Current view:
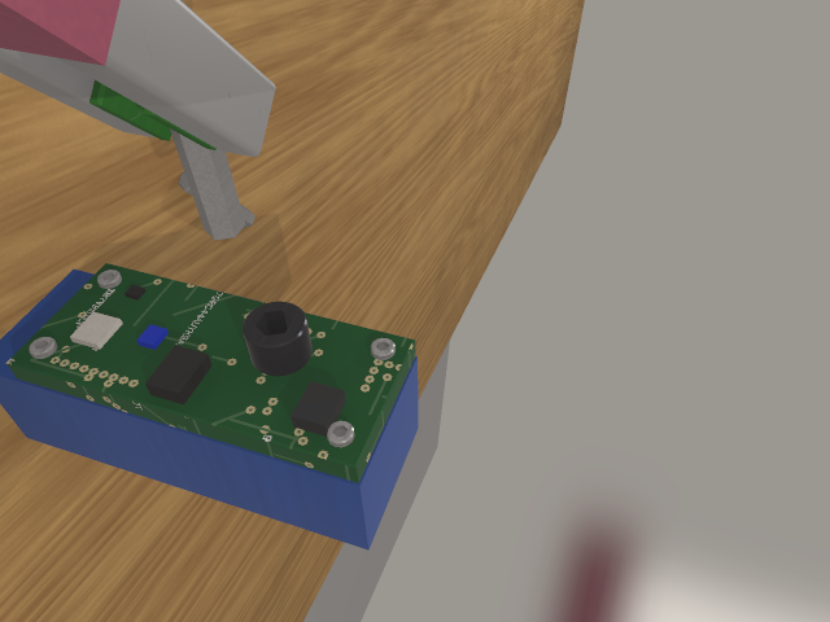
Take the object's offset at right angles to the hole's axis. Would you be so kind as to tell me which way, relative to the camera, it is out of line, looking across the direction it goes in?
Toward the camera
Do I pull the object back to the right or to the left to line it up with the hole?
right
